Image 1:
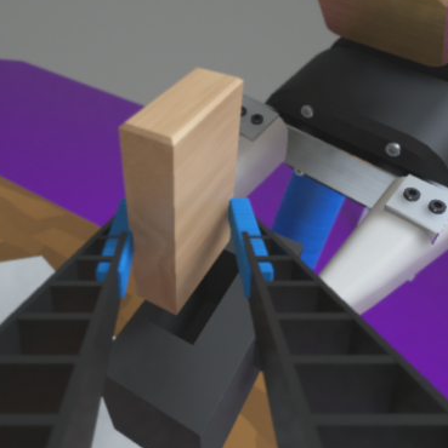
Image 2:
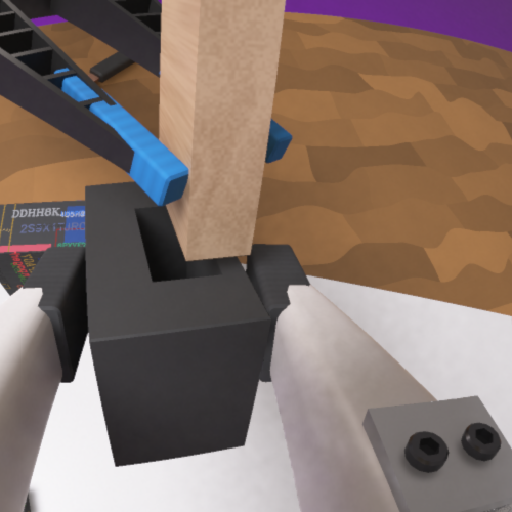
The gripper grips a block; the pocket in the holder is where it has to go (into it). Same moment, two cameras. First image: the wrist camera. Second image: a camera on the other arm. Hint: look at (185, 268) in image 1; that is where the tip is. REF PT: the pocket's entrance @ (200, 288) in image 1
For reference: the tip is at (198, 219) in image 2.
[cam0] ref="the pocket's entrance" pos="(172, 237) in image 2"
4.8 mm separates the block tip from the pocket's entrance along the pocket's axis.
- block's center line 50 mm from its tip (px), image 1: (185, 123)
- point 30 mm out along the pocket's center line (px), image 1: (199, 220)
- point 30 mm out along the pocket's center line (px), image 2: (173, 108)
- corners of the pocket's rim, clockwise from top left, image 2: (134, 208), (188, 204), (222, 274), (152, 282)
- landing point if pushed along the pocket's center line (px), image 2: (198, 237)
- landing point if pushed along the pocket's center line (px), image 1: (186, 277)

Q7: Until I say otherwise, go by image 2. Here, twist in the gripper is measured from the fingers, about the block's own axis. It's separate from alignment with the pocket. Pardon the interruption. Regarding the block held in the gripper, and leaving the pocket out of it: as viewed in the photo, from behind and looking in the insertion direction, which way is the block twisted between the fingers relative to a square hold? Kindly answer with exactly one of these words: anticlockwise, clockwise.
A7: clockwise

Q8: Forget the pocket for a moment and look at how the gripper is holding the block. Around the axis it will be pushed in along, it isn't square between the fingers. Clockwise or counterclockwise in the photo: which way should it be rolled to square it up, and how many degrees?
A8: counterclockwise, 31 degrees

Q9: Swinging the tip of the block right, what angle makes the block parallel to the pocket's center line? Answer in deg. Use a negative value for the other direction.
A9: 1

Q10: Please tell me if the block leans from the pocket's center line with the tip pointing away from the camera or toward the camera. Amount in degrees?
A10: away, 4 degrees

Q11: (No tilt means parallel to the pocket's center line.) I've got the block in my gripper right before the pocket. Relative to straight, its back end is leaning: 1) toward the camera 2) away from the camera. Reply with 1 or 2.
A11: 1

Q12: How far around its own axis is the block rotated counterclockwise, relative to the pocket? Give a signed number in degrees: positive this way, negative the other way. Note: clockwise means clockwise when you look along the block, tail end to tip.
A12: 1

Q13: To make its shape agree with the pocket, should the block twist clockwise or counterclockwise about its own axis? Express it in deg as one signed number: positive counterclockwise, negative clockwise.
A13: -1

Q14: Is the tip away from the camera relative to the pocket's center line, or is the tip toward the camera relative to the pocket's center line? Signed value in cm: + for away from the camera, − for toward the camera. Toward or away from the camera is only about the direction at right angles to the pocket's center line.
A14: 0.01
